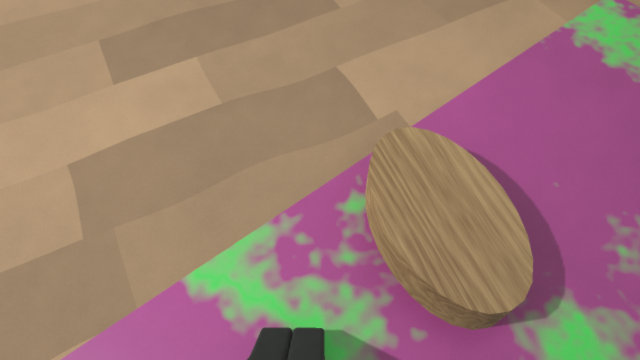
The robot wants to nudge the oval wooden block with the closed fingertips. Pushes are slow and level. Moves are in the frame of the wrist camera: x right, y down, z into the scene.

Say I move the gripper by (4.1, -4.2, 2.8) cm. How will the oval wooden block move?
It slides, and turns clockwise by about 30° (seen from above).
